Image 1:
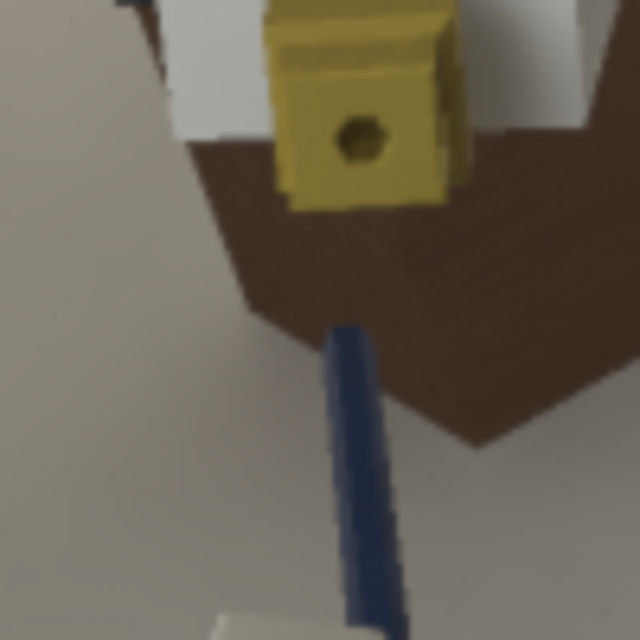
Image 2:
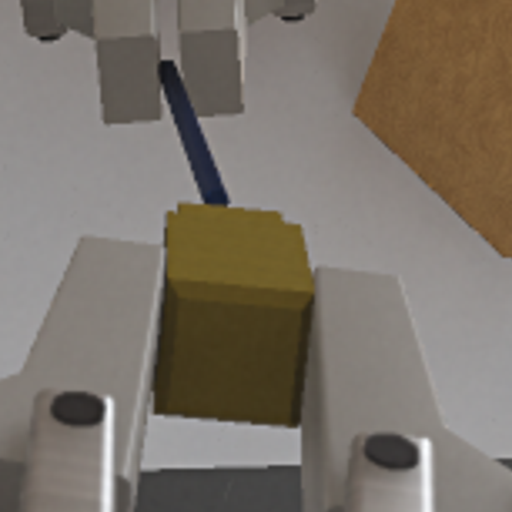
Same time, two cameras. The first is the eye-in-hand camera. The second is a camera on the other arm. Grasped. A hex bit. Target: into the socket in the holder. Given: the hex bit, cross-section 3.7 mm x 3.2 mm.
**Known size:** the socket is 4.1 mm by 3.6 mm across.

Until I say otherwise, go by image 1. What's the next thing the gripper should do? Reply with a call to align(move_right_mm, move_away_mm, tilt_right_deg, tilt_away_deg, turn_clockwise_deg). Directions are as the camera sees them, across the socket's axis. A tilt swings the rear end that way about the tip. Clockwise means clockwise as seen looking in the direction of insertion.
align(-0.4, -4.0, -6, -2, -1)
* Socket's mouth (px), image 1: [362, 141]
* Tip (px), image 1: [347, 344]
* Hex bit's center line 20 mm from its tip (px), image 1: [365, 513]
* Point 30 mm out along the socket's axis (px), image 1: [342, 336]
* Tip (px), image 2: [216, 201]
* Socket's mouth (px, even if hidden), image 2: [224, 253]
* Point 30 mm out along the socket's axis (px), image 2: [215, 152]
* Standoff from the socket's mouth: 23.6 mm
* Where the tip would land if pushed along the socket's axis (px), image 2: [224, 287]
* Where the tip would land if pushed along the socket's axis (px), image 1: [362, 190]
